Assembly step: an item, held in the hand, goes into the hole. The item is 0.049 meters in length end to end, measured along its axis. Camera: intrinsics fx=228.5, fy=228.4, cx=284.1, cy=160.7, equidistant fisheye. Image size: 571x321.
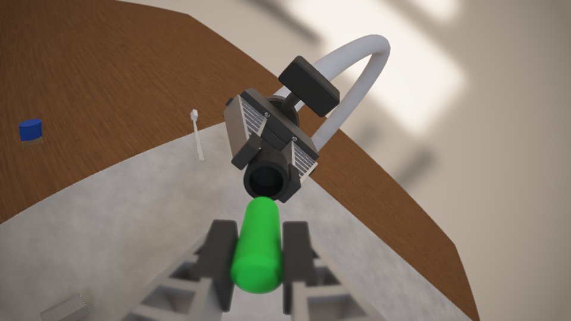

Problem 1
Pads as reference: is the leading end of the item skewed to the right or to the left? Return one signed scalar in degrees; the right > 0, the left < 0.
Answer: -2.2
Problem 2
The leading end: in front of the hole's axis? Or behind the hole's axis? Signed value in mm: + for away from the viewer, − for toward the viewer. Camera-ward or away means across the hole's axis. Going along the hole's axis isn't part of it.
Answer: 4.7
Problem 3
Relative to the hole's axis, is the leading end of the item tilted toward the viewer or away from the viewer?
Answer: Away
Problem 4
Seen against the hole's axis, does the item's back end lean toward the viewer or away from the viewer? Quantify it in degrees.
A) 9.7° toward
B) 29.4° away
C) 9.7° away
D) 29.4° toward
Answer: A
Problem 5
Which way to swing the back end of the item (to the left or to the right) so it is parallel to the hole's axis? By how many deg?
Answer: Left, 0.9°
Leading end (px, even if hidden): [262, 210]
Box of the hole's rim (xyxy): [248, 166, 283, 197]
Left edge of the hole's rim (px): [248, 179]
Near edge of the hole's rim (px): [268, 166]
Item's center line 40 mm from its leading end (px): [258, 262]
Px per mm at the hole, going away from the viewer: 1.7
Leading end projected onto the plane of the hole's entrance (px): [265, 189]
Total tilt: 9.7°
